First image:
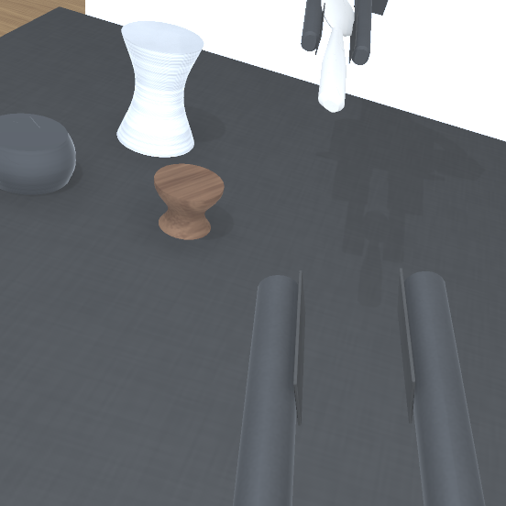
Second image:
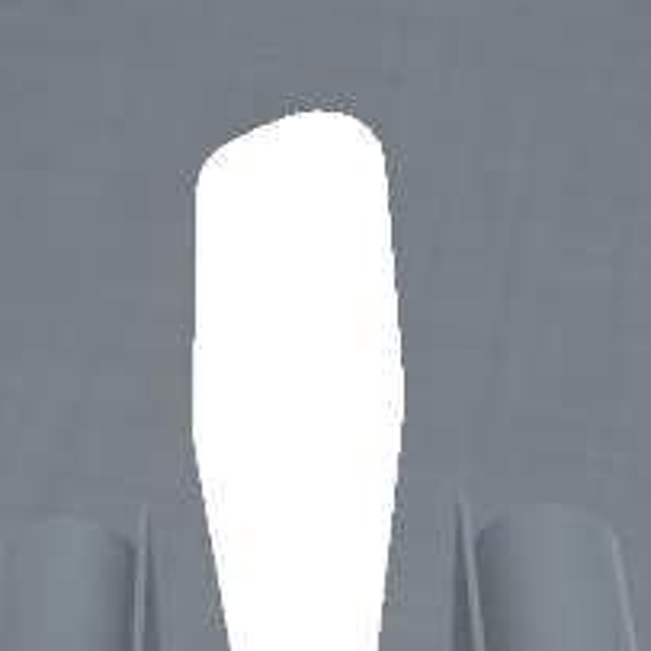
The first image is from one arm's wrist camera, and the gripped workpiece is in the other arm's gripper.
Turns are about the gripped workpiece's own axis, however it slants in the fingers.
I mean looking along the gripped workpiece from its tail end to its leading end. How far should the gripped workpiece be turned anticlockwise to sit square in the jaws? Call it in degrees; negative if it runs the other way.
-22

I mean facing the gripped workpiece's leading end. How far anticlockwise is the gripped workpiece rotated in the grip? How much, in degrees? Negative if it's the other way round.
-22
